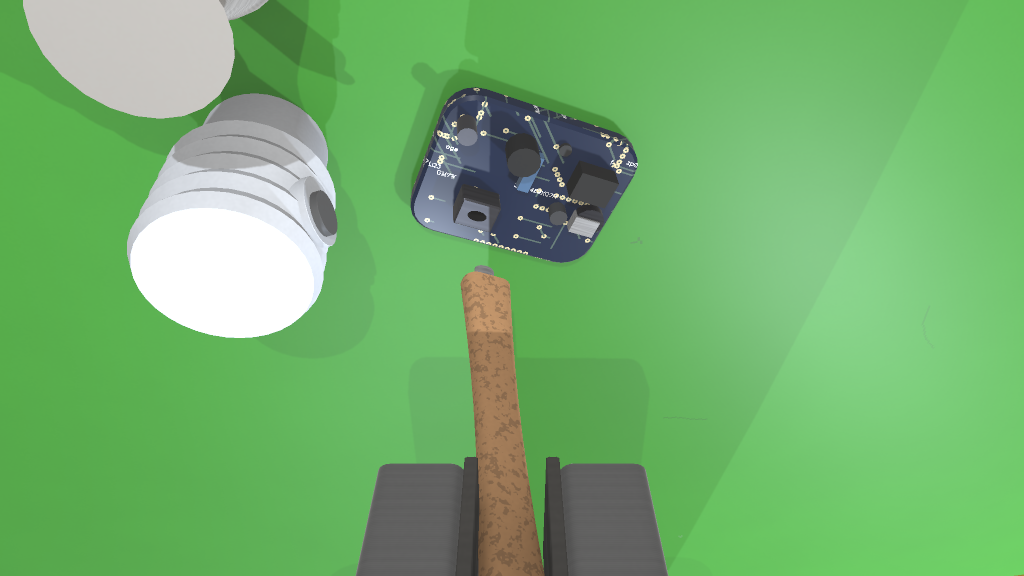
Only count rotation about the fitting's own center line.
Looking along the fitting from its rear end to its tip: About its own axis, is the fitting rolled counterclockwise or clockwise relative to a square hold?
clockwise
